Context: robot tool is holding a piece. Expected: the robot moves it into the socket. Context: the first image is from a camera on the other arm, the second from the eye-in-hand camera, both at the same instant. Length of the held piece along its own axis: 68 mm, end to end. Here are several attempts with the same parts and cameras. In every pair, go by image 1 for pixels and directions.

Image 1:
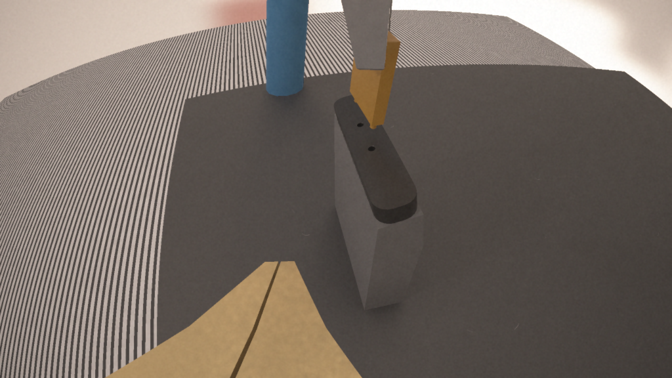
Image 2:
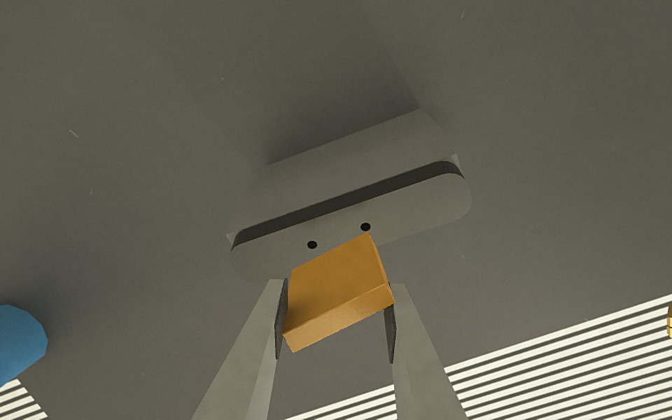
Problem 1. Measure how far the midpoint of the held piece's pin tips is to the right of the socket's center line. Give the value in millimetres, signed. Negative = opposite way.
2.3

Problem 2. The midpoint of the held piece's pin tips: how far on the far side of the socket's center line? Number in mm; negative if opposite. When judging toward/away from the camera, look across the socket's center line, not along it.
2.6

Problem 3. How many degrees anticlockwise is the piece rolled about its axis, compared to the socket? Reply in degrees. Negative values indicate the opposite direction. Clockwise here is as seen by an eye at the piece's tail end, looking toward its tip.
6

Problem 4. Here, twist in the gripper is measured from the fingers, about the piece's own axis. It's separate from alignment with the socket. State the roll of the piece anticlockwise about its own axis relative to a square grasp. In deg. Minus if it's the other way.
29

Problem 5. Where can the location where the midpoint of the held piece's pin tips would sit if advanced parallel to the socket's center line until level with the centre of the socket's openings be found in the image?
[368, 133]

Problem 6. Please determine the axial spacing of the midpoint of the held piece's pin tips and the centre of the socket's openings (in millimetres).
18.2

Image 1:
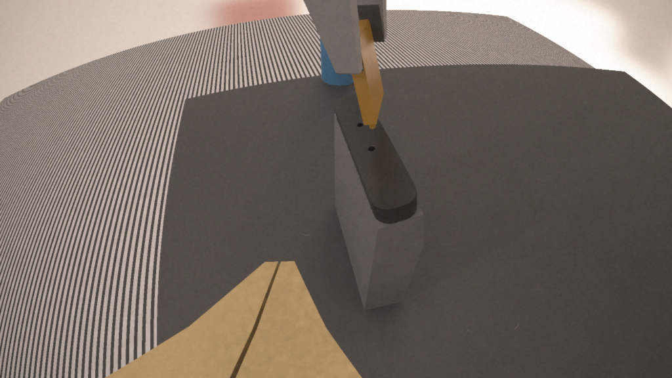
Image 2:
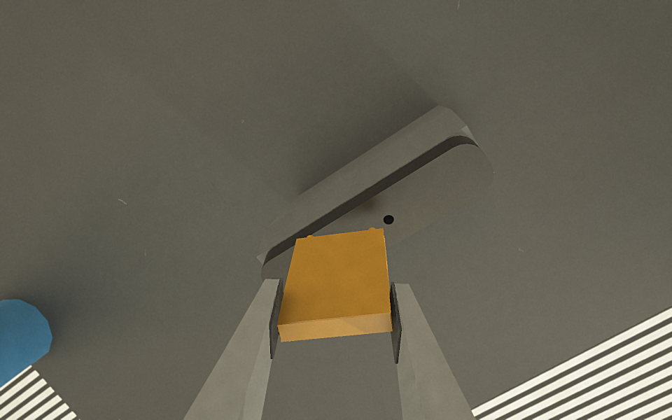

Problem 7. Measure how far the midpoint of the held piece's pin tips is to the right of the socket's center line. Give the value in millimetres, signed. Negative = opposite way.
10.3

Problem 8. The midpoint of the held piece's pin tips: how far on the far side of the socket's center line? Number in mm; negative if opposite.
8.0

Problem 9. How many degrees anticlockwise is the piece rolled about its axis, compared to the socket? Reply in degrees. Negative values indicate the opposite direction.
-25

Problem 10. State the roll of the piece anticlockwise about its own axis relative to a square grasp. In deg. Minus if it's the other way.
11

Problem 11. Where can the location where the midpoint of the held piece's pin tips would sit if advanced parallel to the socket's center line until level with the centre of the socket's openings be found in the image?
[377, 127]

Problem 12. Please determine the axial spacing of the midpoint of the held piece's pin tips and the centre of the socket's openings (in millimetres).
11.6
